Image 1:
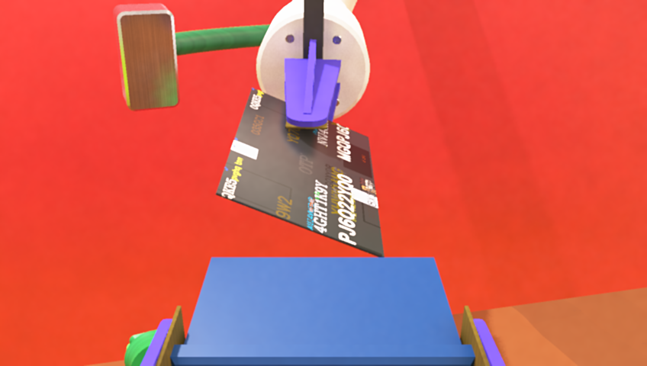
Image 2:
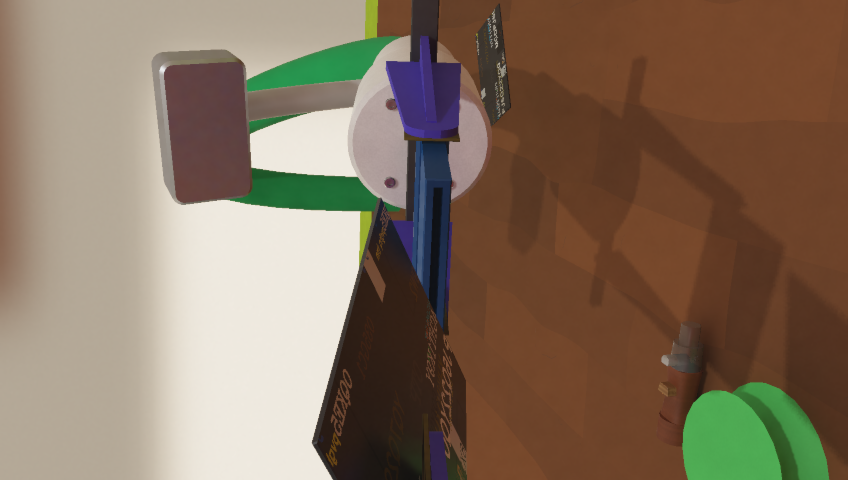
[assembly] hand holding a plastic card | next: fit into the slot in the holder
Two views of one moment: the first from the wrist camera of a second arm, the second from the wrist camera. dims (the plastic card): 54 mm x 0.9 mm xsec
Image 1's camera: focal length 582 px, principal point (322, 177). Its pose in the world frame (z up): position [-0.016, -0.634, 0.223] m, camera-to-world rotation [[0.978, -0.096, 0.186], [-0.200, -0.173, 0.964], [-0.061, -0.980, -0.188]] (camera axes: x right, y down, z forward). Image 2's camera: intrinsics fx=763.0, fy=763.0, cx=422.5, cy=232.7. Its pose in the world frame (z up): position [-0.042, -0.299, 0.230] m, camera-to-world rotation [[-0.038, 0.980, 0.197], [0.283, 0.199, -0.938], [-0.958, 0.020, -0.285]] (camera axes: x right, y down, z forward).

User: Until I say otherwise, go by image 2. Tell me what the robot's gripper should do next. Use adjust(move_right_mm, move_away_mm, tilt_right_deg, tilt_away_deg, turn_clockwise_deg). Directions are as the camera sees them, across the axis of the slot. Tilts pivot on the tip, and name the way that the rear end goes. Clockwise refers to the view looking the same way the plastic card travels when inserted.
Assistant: adjust(2.6, 6.3, 4, 0, 24)
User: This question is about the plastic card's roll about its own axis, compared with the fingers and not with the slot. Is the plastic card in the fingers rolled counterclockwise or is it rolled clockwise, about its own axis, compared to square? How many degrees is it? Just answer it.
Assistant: 23° counterclockwise
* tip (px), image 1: (302, 227)
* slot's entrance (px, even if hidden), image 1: (322, 267)
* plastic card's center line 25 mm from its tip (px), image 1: (305, 184)
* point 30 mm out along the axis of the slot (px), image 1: (322, 214)
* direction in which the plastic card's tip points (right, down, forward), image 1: [-0.01, 0.49, -0.87]
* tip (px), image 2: (424, 293)
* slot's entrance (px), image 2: (433, 285)
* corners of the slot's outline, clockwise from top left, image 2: (433, 187), (443, 187), (433, 373), (425, 373)
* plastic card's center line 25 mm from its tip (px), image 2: (419, 350)
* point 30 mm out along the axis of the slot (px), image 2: (438, 345)
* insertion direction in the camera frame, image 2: [-0.03, -0.40, 0.92]
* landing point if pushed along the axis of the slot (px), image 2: (422, 264)
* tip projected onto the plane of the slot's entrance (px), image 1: (300, 257)
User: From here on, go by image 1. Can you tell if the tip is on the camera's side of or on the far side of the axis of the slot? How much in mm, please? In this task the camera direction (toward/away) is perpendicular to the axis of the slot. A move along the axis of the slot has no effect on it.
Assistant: 3.0 mm to the camera's side
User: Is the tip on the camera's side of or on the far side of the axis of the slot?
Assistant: camera's side
